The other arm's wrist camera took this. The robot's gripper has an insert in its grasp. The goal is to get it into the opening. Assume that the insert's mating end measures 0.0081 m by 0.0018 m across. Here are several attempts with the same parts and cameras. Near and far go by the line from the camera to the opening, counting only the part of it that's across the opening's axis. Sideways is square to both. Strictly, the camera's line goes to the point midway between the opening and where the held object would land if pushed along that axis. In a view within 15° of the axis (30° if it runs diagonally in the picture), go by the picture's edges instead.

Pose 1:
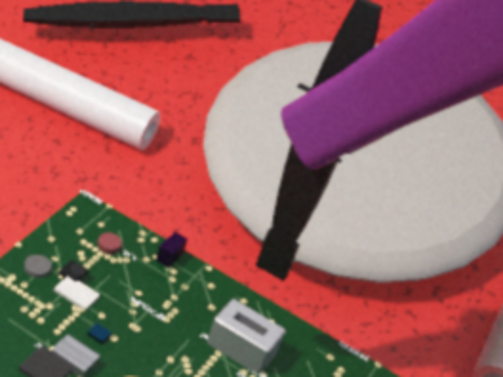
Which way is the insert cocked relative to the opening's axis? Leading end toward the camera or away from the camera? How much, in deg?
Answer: 0.0°
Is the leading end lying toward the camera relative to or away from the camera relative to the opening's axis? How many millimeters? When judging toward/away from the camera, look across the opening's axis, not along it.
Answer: Toward, 0.2 mm
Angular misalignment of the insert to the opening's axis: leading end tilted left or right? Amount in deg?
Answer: Right, 0.5°
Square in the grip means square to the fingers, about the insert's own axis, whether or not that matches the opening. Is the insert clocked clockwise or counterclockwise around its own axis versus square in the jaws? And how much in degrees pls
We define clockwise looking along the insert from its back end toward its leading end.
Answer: Counterclockwise, 11.1°

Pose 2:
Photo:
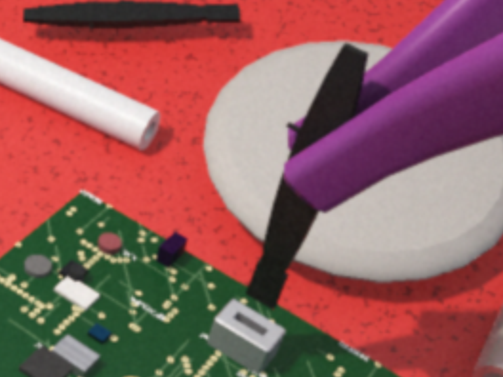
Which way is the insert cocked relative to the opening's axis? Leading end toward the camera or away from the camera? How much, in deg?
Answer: Away, 0.2°
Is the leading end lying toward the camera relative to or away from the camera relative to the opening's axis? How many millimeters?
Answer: Away, 0.4 mm
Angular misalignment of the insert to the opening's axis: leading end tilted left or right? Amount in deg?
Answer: 0.0°
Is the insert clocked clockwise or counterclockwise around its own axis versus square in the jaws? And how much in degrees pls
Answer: Clockwise, 23.2°

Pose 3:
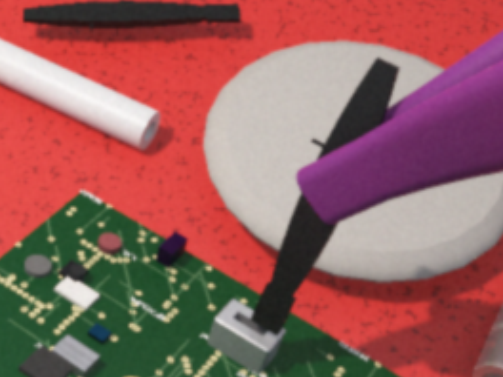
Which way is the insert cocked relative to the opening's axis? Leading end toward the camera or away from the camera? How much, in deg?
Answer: Toward, 11.0°
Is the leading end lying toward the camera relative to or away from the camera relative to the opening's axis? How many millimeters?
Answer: Toward, 1.0 mm
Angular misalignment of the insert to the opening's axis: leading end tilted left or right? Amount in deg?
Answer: Left, 3.0°
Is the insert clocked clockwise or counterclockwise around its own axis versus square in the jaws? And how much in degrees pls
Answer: 0.0°

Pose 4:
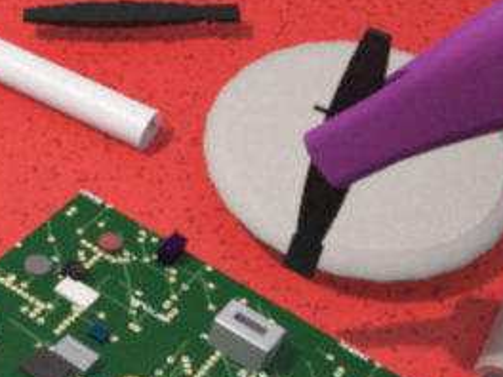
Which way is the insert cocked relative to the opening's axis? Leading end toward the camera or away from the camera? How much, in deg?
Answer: Away, 5.8°
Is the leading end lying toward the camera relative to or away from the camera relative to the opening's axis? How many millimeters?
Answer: Away, 11.7 mm
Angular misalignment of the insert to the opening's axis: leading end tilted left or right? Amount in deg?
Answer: Right, 2.2°
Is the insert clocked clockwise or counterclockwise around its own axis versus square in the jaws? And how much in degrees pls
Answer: Counterclockwise, 5.2°

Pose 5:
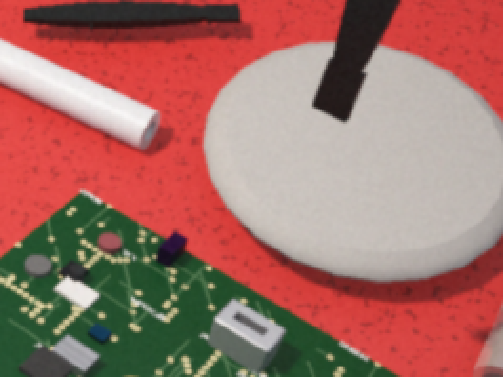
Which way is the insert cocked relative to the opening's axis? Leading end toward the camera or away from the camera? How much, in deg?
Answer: 0.0°
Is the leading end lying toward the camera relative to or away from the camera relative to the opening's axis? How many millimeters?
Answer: 0.0 mm
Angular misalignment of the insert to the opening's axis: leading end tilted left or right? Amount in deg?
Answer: 0.0°

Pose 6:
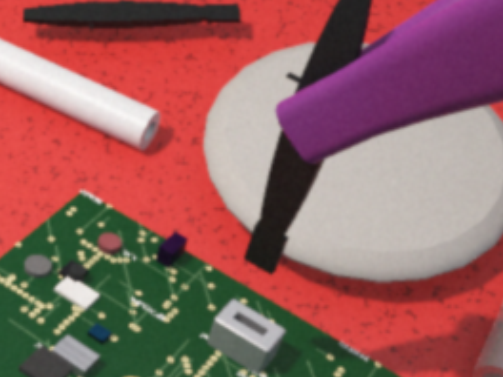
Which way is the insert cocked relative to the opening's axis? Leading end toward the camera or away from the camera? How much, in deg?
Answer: 0.0°
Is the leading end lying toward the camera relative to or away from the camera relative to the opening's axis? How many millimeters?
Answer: Toward, 3.1 mm
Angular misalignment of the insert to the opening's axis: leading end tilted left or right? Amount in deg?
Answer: 0.0°
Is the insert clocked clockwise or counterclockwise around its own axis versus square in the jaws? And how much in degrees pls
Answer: 0.0°

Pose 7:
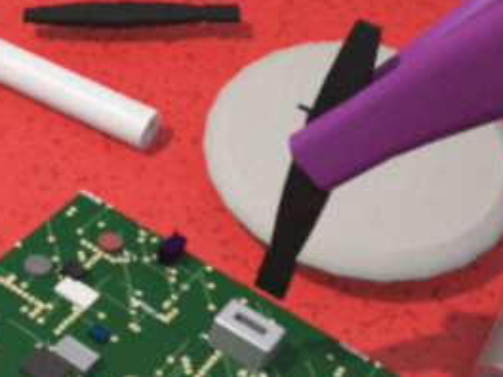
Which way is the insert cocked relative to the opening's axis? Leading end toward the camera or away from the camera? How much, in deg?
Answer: Toward, 2.3°
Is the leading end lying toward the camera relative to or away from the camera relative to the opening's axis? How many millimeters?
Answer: Toward, 1.5 mm
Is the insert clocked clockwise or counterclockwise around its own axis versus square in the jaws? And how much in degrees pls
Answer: Clockwise, 6.0°

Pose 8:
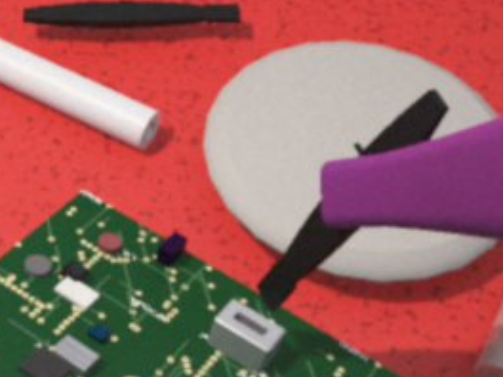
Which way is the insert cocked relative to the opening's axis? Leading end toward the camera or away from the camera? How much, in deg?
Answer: Away, 4.1°
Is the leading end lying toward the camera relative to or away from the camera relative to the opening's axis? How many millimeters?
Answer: Away, 2.1 mm
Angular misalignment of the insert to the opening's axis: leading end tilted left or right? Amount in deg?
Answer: Left, 13.3°
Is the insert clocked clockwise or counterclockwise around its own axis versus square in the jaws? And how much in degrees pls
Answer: Counterclockwise, 5.2°
